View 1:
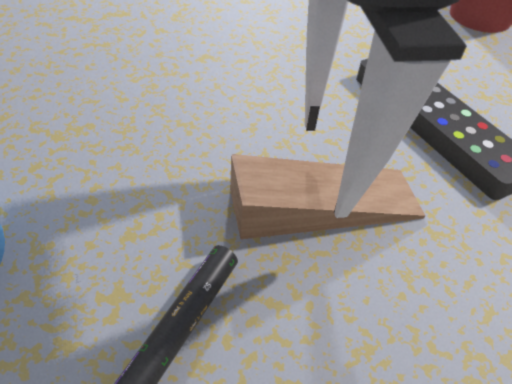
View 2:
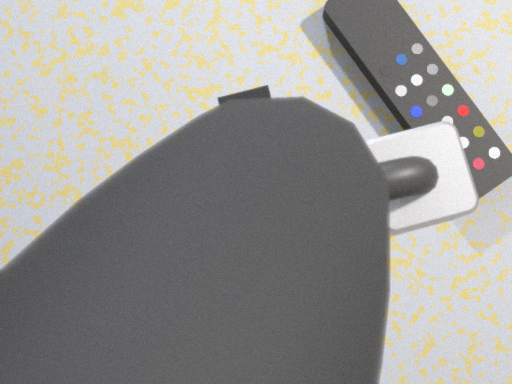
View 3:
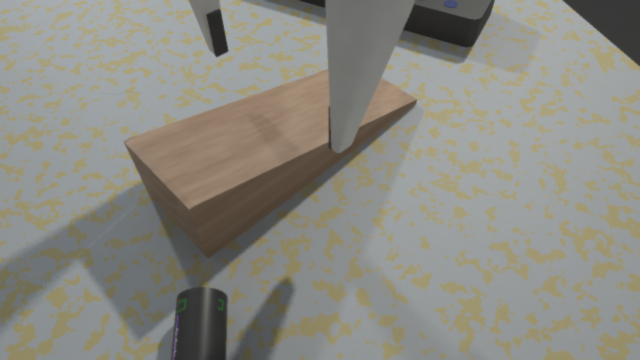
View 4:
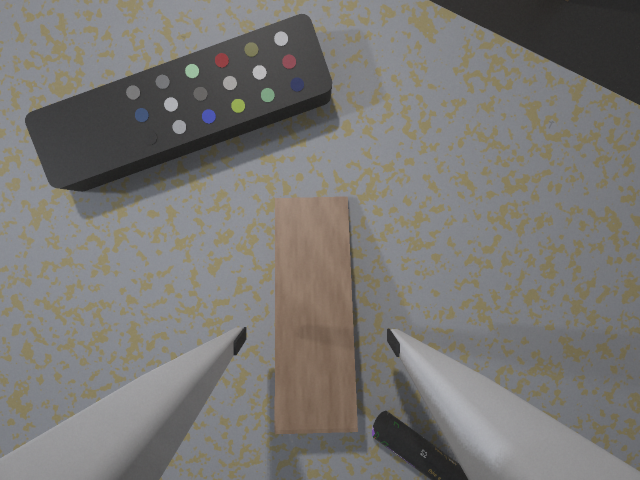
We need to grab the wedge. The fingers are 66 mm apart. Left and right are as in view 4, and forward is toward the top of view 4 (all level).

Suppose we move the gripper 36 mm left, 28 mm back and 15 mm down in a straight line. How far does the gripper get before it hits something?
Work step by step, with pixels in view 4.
Path of the gripper's tip: (316, 333) to (248, 377)
Height above the table: 34 mm to 20 mm
After 33 mm, a finger hits the wedge at (335, 370).
Answer: About 33 mm
